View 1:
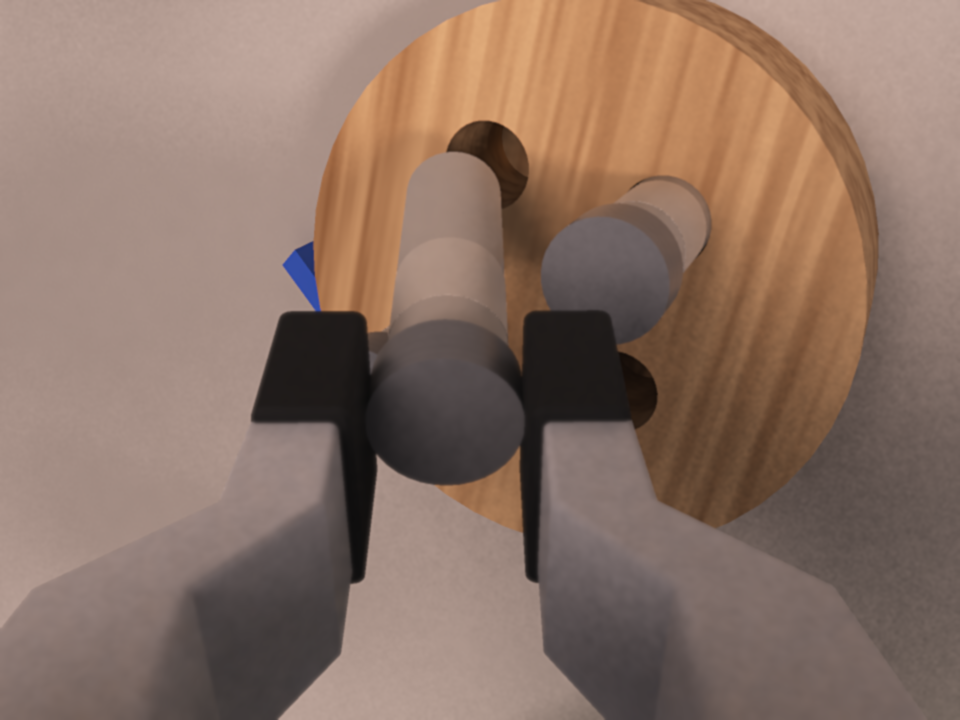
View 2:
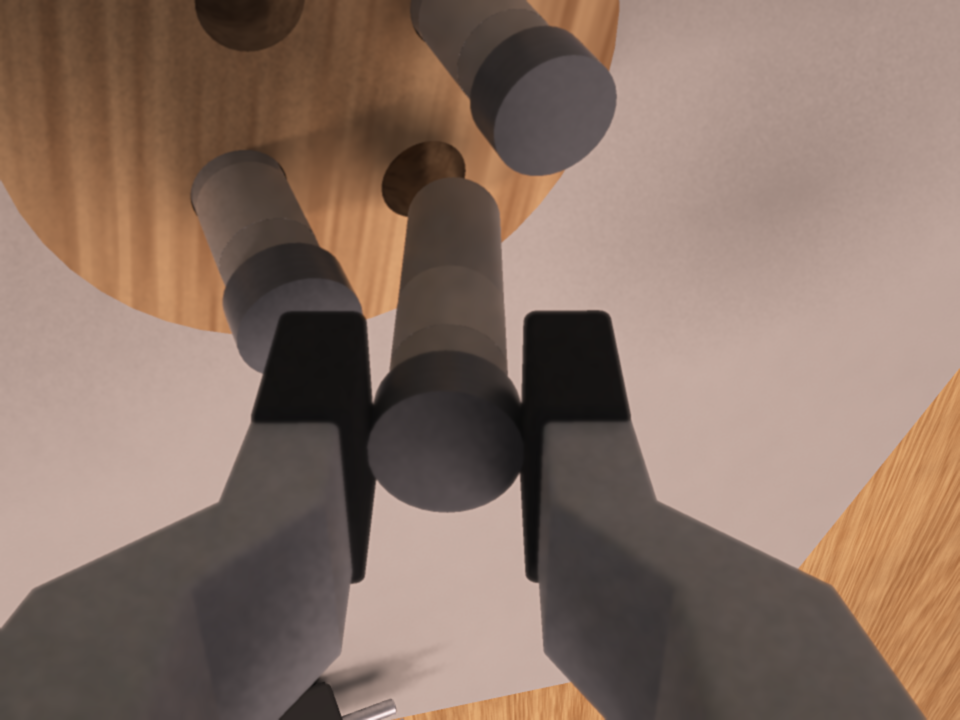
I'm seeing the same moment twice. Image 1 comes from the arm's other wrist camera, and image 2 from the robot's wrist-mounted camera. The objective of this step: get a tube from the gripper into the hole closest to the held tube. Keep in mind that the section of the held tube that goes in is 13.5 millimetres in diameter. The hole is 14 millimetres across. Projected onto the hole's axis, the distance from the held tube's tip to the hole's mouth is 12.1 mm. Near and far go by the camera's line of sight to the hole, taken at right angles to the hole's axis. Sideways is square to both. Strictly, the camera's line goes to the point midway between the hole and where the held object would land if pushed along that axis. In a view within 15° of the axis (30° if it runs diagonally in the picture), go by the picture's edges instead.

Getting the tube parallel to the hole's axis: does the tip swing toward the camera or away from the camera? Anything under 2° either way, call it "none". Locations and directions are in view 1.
toward
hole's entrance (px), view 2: [424, 180]
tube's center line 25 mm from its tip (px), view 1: [450, 279]

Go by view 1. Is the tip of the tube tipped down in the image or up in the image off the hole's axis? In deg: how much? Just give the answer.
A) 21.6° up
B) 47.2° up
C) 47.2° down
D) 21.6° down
A

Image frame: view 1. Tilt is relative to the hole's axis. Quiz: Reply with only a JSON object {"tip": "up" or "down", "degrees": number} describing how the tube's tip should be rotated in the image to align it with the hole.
{"tip": "down", "degrees": 21.6}
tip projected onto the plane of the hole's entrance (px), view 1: [485, 176]
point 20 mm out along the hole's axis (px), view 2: [474, 257]
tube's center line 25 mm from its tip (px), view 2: [451, 305]
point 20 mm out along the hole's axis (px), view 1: [430, 193]
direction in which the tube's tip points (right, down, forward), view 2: [0.00, -0.56, 0.83]
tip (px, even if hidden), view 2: [454, 216]
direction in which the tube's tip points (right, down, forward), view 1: [0.00, -0.56, 0.83]
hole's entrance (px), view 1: [486, 166]
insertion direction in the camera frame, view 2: [-0.40, -0.66, 0.64]

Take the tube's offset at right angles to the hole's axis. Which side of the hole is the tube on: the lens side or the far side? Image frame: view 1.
the far side
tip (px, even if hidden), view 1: [453, 192]
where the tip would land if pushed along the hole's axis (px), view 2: [424, 171]

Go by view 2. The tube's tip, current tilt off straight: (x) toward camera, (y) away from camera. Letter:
y

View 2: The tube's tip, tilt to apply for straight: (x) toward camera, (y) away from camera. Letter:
x
